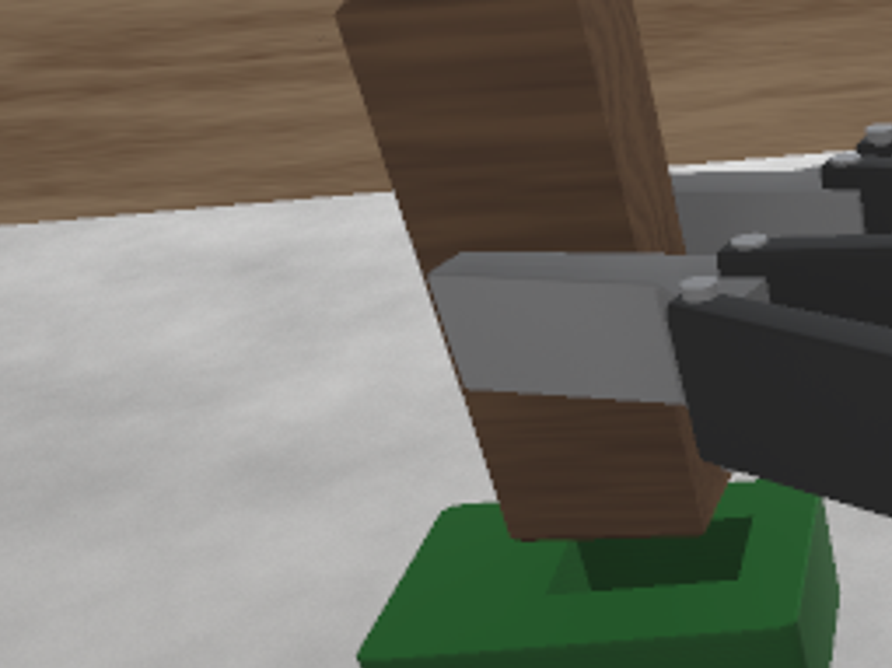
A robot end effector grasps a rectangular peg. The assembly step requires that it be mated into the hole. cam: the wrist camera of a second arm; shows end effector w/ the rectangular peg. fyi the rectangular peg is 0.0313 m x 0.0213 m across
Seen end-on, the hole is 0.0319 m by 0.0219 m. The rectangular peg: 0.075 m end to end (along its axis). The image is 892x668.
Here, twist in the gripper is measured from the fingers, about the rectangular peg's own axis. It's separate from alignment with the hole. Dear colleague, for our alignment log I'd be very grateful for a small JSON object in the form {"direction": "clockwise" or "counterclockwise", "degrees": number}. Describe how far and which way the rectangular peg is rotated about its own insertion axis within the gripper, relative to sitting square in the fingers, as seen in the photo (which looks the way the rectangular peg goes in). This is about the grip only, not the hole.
{"direction": "counterclockwise", "degrees": 11}
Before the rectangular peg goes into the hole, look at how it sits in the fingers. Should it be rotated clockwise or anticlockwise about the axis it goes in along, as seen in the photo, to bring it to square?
It should be rotated clockwise.
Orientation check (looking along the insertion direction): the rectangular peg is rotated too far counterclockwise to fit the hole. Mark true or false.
False
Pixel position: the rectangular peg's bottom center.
(627, 510)
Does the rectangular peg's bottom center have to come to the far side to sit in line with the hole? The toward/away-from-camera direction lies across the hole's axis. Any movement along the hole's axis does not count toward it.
yes
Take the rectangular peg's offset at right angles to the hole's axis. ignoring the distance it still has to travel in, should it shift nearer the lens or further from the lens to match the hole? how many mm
further from the lens, 3 mm
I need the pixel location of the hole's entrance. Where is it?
(652, 554)
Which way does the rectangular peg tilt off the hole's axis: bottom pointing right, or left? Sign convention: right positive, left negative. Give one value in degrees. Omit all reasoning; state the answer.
0
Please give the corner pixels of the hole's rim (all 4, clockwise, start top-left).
(572, 530), (753, 516), (738, 579), (544, 595)
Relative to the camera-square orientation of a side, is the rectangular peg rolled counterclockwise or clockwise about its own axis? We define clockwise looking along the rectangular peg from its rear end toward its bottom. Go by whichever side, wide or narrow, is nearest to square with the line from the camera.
clockwise
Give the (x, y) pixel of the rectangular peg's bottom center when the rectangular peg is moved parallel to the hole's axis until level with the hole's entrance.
(642, 565)
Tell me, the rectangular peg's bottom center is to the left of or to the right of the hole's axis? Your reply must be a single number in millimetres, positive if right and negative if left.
-2
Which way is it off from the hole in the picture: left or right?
Left
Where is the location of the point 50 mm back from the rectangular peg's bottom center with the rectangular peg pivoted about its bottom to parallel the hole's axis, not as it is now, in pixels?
(537, 186)
